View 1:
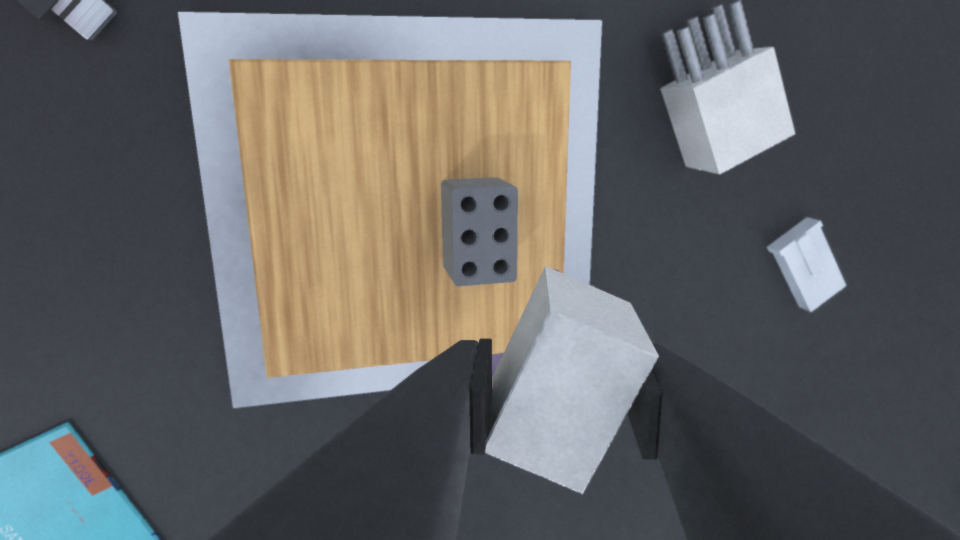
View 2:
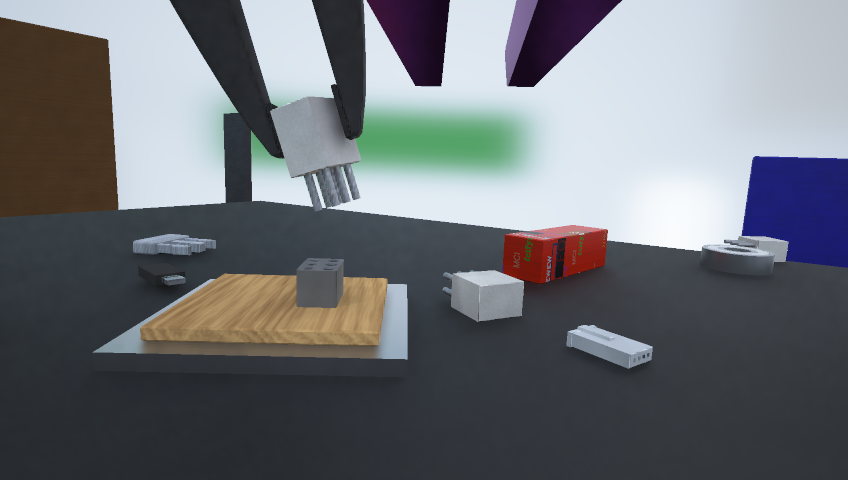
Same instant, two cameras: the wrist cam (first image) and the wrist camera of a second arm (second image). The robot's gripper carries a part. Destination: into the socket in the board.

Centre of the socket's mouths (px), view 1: (485, 236)
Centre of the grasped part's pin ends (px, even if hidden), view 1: (555, 317)
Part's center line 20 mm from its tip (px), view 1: (560, 354)
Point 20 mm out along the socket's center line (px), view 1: (508, 258)
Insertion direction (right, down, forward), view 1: [-0.23, -0.28, 0.93]
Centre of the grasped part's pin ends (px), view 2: (338, 204)
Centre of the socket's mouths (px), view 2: (321, 264)
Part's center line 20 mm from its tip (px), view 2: (323, 154)
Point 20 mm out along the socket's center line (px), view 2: (321, 217)
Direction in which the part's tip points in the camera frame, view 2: [0.27, 0.95, 0.13]
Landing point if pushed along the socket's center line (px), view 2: (337, 271)
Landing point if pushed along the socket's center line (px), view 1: (518, 280)
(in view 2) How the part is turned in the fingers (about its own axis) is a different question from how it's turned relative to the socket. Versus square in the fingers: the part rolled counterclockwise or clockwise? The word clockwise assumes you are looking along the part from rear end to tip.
Clockwise
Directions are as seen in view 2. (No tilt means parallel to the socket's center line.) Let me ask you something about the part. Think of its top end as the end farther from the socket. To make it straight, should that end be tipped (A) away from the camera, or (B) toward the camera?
B
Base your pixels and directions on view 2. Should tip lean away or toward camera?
away
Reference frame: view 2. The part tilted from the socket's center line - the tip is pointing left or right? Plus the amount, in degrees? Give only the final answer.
Right, 17 degrees
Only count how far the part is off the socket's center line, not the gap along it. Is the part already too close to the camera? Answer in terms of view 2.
Yes
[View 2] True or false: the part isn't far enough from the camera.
True
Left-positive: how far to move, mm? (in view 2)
6.6 mm
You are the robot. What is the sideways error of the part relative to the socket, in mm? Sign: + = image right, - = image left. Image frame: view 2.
+6.6 mm
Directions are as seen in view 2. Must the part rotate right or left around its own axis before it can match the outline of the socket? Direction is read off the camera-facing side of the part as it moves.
Right
